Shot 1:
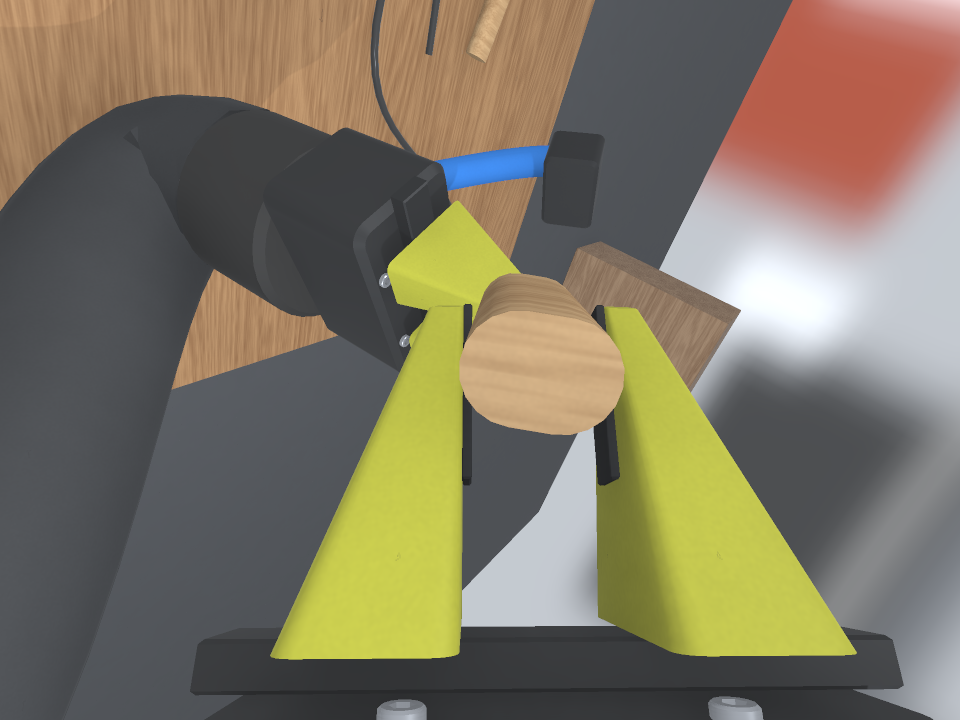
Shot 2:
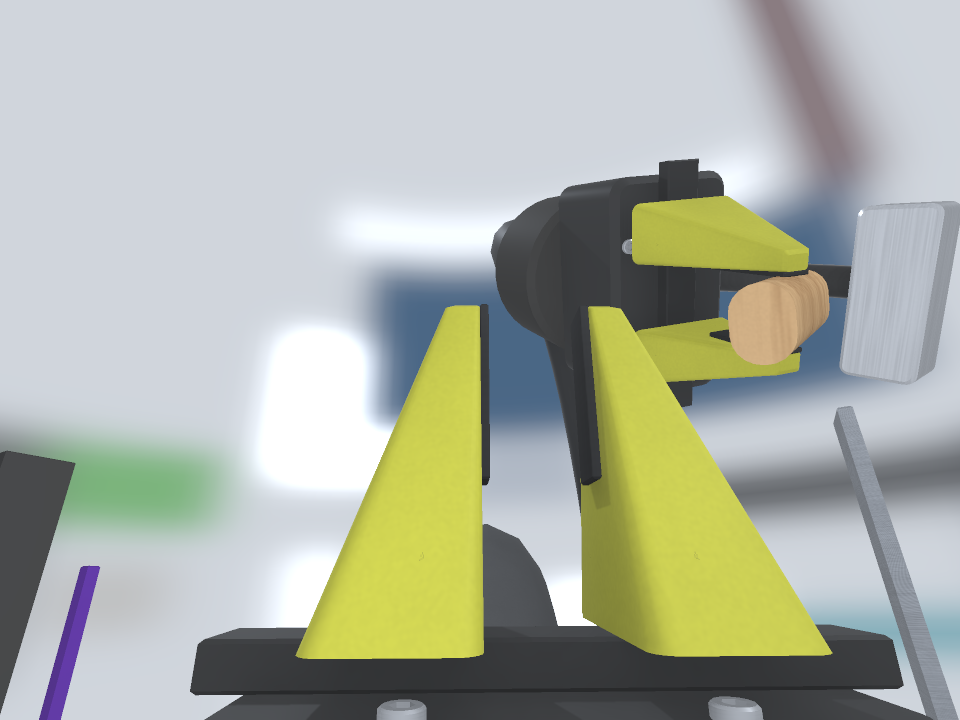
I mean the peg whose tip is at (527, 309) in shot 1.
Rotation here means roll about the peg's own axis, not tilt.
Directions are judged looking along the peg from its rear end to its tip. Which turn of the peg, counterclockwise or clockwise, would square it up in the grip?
counterclockwise
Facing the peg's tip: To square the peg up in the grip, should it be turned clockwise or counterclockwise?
clockwise
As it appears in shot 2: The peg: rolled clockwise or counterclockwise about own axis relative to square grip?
counterclockwise
